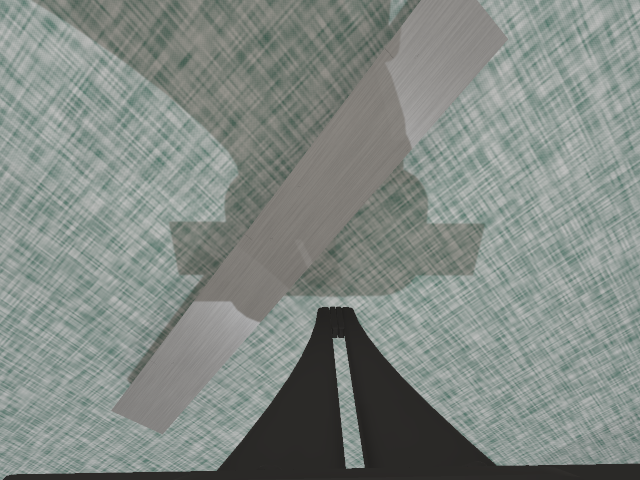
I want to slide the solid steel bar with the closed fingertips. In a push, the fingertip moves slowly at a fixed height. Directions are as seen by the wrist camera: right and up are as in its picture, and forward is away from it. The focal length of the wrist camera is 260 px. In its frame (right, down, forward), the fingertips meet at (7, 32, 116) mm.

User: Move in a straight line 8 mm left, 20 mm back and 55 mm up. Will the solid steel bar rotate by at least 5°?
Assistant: Yes.
